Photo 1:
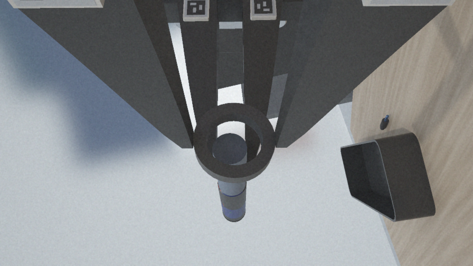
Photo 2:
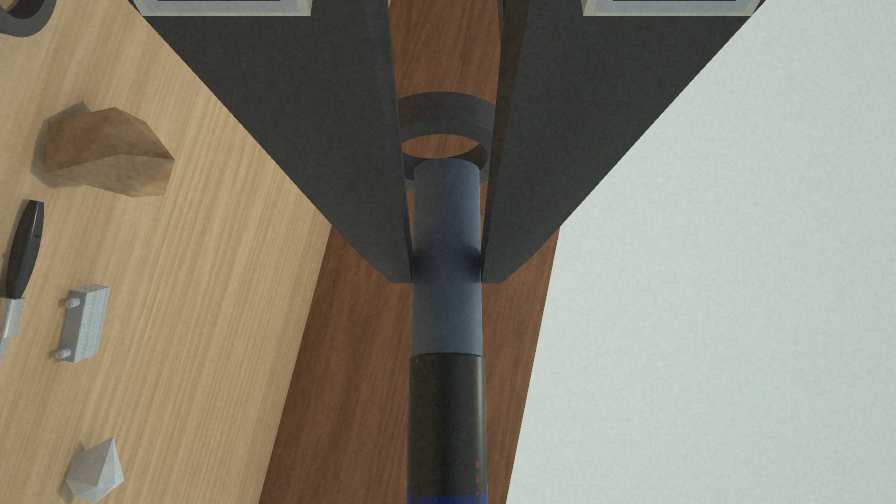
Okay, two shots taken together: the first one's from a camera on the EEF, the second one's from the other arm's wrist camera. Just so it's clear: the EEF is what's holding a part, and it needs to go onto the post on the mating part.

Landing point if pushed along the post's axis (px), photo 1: [234, 148]
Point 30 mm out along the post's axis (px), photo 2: [446, 76]
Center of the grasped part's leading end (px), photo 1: [233, 145]

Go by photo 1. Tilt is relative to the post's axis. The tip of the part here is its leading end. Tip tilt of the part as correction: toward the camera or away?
As correction, the tip should be tilted 4° toward the camera.

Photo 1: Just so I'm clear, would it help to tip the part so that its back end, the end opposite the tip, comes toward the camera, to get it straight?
No
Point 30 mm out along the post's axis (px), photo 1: [227, 117]
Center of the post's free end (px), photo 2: [446, 172]
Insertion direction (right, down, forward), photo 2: [0.00, 0.96, -0.29]
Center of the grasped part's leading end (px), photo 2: [438, 160]
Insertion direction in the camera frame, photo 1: [0.01, 0.48, 0.88]
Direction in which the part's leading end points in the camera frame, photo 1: [-0.04, 0.43, 0.90]
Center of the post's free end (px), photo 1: [229, 148]
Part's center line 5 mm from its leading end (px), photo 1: [234, 141]

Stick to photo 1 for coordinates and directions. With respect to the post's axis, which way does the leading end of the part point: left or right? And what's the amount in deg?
Left, 3 degrees

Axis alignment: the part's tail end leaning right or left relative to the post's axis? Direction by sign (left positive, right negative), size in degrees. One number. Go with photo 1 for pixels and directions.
-3
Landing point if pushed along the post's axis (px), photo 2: [438, 172]
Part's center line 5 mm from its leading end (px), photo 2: [437, 144]
